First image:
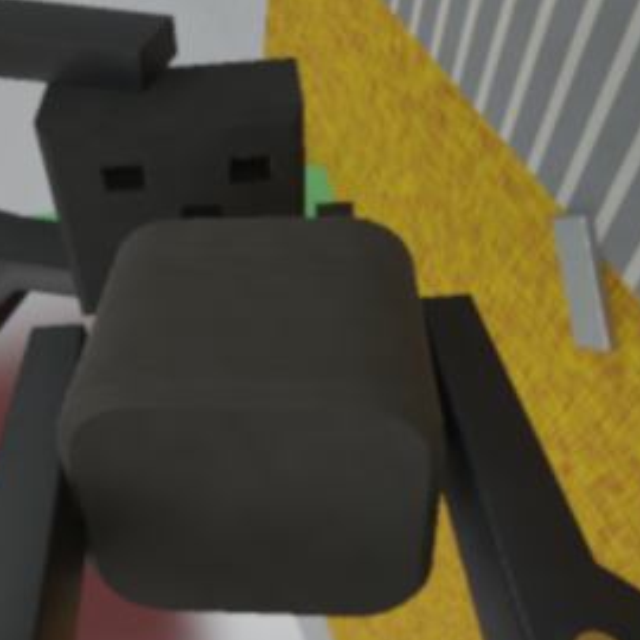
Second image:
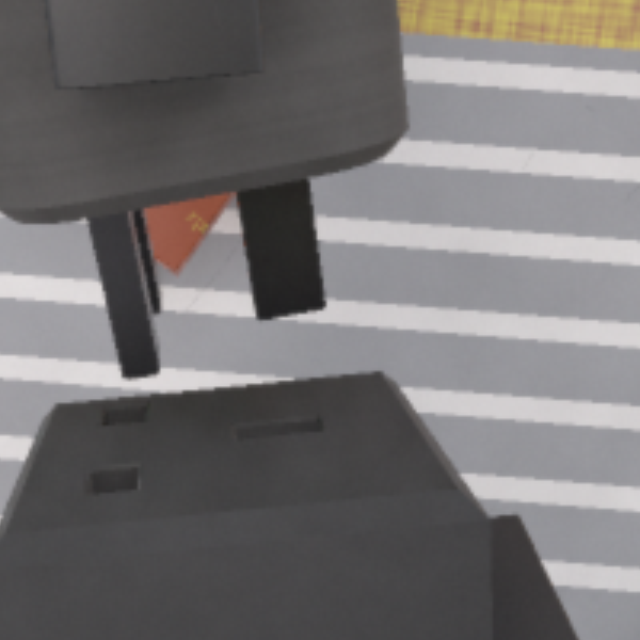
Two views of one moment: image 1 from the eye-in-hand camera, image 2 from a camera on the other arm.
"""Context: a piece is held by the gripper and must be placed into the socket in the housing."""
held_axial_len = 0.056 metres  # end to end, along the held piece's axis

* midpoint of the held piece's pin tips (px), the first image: (270, 258)
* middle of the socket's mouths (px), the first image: (192, 219)
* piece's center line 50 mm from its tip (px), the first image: (253, 483)
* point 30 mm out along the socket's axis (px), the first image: (188, 333)
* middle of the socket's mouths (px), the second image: (207, 434)
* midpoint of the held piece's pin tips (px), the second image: (226, 323)
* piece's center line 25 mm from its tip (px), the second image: (186, 97)
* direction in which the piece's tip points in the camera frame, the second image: [0.17, 0.88, 0.43]
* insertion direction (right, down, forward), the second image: [0.10, 0.93, 0.35]
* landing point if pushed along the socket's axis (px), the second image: (233, 397)
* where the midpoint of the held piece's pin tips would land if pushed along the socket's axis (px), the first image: (268, 228)
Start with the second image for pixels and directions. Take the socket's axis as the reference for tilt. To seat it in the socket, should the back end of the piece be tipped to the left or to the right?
right
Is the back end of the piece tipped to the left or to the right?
left
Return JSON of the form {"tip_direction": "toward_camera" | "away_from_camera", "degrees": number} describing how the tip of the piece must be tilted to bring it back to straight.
{"tip_direction": "toward_camera", "degrees": 5}
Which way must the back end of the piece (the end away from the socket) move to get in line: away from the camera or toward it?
Away from the camera
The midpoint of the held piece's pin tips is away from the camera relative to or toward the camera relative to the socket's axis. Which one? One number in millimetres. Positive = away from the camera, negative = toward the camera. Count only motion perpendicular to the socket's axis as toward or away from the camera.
13.5
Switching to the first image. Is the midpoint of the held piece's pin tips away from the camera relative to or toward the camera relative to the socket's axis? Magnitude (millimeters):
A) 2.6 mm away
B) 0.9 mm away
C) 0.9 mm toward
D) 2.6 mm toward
A
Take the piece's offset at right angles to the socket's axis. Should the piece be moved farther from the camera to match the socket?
No
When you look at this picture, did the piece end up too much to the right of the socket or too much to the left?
right
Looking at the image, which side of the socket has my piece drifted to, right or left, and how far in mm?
Right, 13.6 mm
